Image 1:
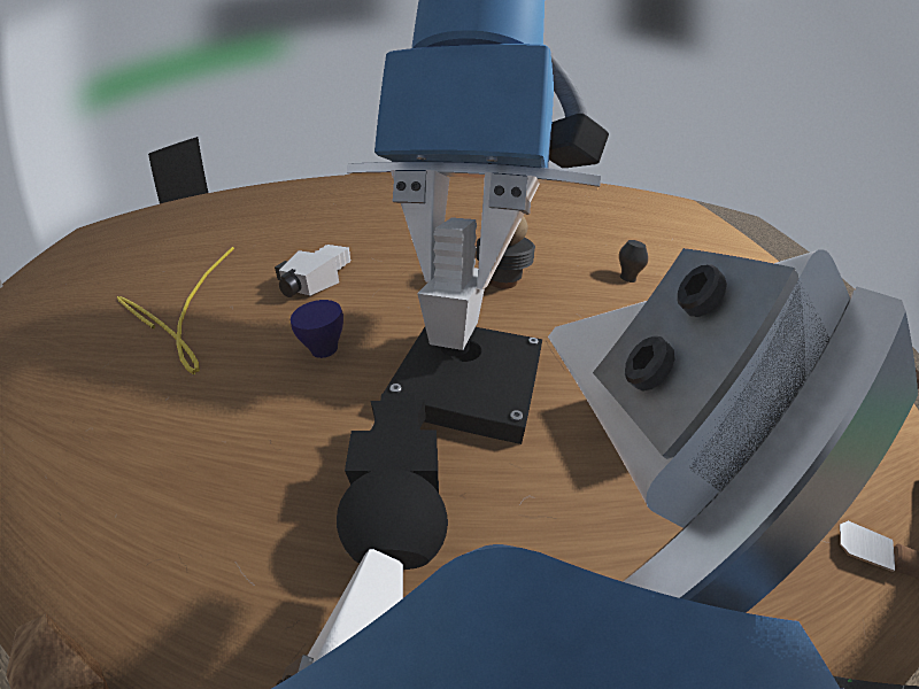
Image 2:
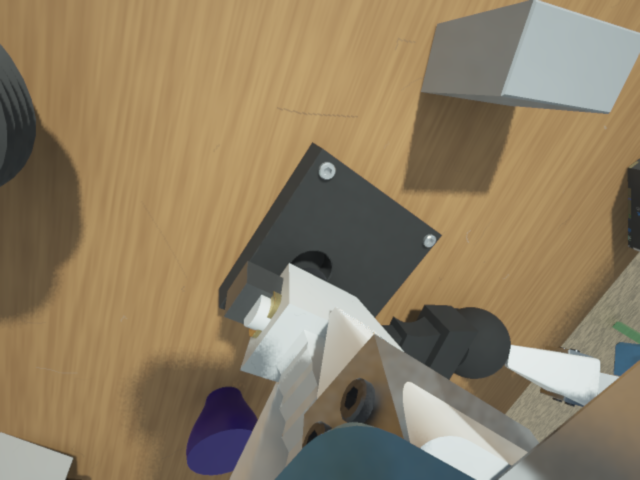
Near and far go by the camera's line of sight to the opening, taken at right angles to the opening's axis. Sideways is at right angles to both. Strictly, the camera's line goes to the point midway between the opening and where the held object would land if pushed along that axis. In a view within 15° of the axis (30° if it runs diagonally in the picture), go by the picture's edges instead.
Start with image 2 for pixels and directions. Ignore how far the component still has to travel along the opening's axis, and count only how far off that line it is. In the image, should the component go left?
No
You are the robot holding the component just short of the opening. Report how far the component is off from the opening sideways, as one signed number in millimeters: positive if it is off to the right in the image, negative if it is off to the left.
-3.6 mm
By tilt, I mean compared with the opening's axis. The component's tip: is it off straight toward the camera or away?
Away, by 4°.
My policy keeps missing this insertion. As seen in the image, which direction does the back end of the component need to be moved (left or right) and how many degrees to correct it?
Right, 5 degrees
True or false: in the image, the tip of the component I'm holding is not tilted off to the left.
True
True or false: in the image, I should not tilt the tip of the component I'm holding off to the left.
False
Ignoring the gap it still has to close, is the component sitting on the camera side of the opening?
No
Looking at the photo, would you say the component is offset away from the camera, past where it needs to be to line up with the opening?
Yes
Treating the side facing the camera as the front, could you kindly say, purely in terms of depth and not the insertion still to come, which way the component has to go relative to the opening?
Toward the front
